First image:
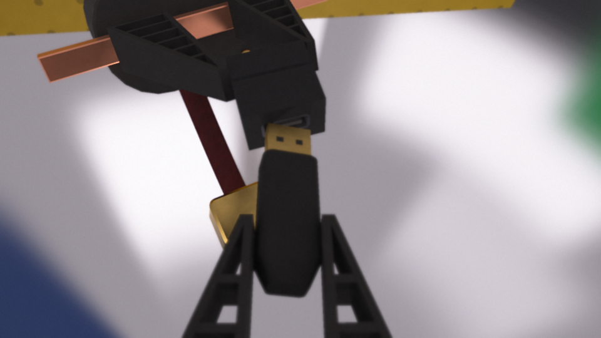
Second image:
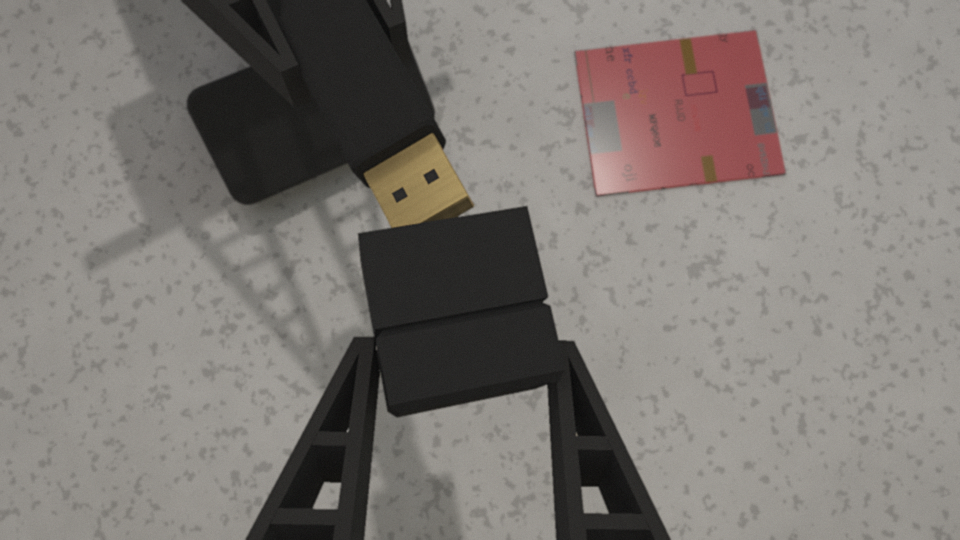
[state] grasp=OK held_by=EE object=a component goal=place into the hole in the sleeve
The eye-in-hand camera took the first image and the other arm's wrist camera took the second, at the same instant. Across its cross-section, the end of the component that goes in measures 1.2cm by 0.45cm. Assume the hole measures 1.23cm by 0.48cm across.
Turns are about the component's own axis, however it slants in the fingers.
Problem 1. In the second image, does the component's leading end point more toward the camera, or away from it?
toward
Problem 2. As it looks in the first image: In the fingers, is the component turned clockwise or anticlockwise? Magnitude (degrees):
13.2° clockwise
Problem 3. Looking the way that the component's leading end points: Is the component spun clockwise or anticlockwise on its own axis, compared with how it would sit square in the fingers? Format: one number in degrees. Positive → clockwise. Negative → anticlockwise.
13.2
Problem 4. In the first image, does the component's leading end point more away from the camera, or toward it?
away
